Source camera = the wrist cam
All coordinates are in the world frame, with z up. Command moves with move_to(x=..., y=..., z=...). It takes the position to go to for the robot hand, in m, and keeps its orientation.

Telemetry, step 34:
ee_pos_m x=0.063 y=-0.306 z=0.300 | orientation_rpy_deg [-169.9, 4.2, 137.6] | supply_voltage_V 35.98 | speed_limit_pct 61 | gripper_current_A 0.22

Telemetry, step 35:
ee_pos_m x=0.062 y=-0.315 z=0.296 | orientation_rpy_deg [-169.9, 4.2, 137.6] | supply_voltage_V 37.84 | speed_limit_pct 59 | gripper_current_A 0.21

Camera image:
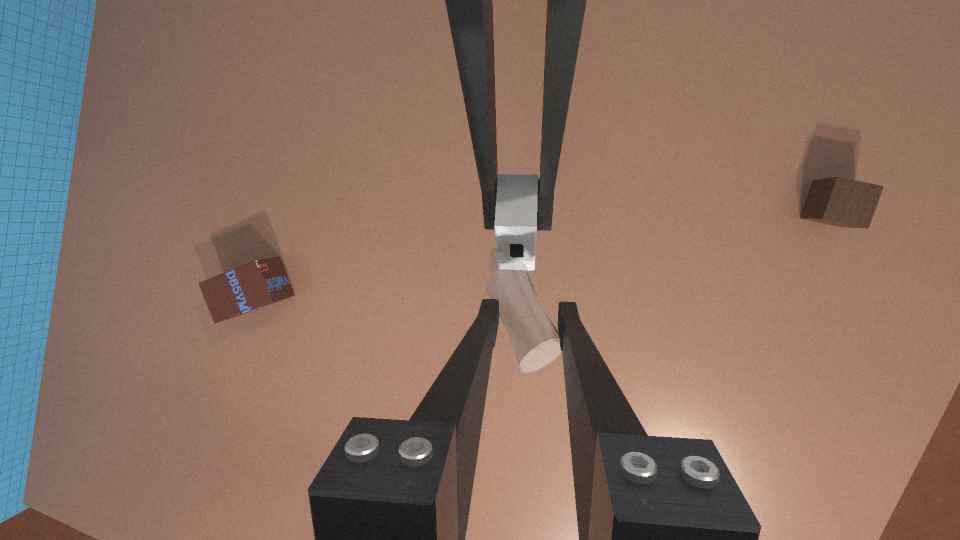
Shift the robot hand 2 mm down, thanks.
move_to(x=0.062, y=-0.315, z=0.294)
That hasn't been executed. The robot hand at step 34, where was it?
x=0.063 y=-0.306 z=0.300
